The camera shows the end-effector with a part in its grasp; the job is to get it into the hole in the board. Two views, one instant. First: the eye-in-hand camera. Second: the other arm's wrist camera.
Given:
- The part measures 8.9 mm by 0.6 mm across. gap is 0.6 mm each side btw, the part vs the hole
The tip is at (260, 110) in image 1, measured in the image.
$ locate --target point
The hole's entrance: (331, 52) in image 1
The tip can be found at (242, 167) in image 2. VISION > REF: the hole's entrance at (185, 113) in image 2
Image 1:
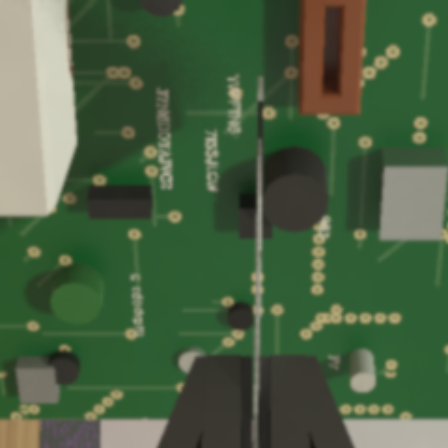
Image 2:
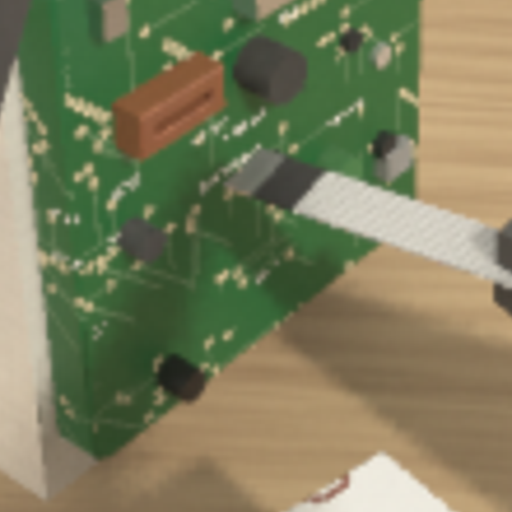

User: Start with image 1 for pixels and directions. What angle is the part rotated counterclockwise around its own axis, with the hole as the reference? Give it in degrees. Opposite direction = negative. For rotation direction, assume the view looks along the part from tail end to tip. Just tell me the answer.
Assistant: 0
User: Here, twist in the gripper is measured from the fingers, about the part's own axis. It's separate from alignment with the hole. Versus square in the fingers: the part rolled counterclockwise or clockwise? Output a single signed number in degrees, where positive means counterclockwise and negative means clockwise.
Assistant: 0
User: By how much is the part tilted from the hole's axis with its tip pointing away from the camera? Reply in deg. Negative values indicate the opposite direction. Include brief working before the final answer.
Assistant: Tip at (260, 110)
30 mm back along its center line: (257, 316)
If it were straight, that would be at (261, 266)
The difference has a component of 53.2 px away from the camera
At about 8.91 px/mm, that's 53.2 / 8.91 = 6.0 mm
Its tail end leans asin(6.0 / 30) = 12° that way, so its tip points towards the camera
Final answer: -12
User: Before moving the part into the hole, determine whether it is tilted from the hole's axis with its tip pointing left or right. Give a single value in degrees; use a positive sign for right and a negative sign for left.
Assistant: +1
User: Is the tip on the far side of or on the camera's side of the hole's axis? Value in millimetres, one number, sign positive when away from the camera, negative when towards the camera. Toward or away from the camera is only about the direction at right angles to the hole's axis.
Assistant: +3.1
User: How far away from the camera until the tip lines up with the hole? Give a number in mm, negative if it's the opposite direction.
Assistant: -3.1
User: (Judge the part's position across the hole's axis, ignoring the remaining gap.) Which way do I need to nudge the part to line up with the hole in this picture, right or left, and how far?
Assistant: Right, 7.9 mm
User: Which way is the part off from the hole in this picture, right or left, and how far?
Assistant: Left, 7.9 mm
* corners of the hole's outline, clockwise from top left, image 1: (324, 7), (342, 7), (338, 95), (321, 95)
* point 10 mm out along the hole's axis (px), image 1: (335, 95)
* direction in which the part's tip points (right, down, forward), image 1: [0.01, -0.79, 0.61]
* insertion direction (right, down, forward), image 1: [0.00, -0.65, 0.76]
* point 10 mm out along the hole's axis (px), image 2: (243, 143)
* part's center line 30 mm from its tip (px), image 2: (452, 239)
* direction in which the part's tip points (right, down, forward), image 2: [-0.90, -0.28, 0.33]
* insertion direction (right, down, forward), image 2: [-0.80, -0.36, 0.48]
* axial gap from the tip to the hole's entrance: 6.3 mm
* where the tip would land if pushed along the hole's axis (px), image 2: (207, 148)
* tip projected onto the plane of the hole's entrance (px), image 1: (260, 83)
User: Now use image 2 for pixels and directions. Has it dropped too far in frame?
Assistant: Yes
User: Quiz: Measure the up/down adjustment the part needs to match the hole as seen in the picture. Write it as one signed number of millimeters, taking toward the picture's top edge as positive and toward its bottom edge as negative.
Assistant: +2.7 mm
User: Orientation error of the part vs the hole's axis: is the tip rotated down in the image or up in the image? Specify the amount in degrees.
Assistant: down, 8°
